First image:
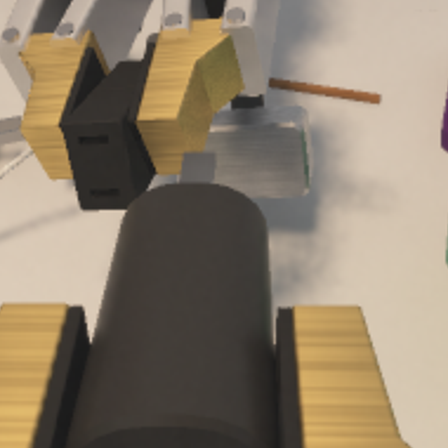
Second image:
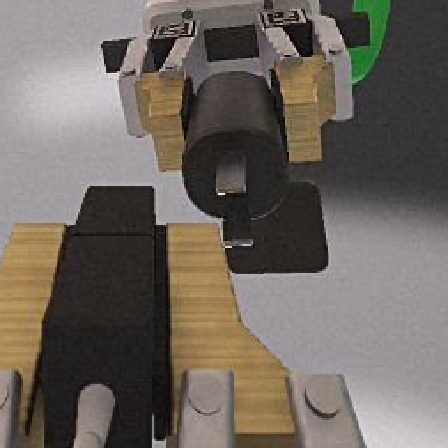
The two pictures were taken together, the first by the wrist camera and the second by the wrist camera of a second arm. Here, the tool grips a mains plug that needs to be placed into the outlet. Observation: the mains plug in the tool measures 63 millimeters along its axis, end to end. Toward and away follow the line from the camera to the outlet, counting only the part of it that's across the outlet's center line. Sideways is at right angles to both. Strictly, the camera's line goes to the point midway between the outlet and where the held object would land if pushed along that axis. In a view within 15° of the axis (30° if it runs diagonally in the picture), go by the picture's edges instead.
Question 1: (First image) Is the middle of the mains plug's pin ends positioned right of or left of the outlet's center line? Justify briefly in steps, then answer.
Leading end at (200,180), outlet at (99,167)
Gap along the axis ≈ 6.3 mm
Pushed straight in, it lands at (206,165)
Its miss has a component of 92.8 px right
Scale that way ≈ 4.72 px/mm
Offset = 92.8 / 4.72 = 19.7 mm
=> Right

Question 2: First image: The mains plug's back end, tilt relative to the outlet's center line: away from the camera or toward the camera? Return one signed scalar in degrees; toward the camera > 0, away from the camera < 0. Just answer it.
-1

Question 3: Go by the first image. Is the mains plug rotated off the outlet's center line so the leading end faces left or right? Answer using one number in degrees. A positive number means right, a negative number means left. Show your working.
Leading end at (200,180)
50 mm back along its center line: (179,401)
If it were straight, that would be at (123,370)
The difference has a component of 65.1 px right
At about 7.52 px/mm, that's 65.1 / 7.52 = 8.7 mm
Its back end leans asin(8.7 / 50) = 10° that way, so its leading end points left
=> -10

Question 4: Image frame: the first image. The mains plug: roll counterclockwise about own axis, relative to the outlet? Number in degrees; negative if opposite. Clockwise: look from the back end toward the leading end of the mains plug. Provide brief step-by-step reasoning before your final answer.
Across its leading end, its midline runs from (184,180) to (216,181)
Matched to the outlet, that would run from (185,182) to (216,179)
So it's rolled about 8° clockwise
=> -8

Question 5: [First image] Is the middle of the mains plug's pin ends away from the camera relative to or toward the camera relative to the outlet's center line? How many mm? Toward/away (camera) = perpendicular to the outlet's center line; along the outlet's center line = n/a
13.1 mm toward
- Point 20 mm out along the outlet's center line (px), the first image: (63,218)
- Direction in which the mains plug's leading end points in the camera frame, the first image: [0.02, -0.40, 0.91]
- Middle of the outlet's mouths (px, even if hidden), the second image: (121,236)
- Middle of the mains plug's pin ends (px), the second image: (234,217)
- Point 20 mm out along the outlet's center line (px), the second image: (128,193)
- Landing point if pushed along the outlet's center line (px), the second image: (239,232)
